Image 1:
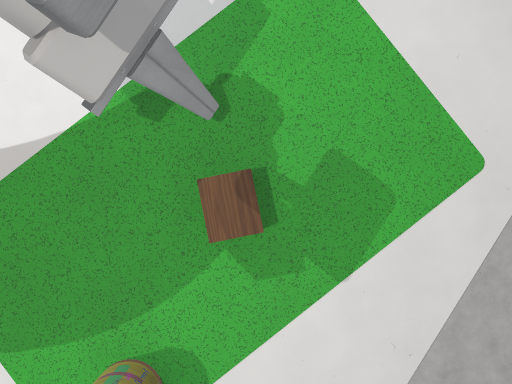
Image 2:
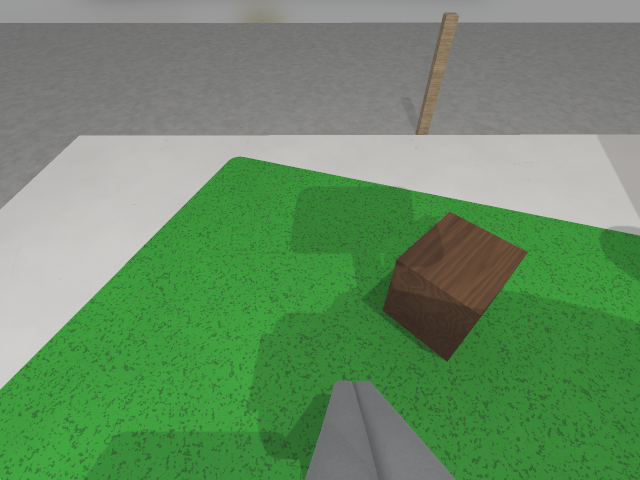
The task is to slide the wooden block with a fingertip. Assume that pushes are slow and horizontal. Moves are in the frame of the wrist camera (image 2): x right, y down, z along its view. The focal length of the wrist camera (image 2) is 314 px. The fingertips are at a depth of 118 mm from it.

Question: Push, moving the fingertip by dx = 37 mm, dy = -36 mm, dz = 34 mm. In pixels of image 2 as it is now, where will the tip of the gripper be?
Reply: (421, 283)

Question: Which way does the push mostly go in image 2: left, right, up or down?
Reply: up

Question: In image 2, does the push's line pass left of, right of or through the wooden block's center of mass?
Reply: Left of it

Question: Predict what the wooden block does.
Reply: It slides, and turns clockwise by about 10° (seen from above).
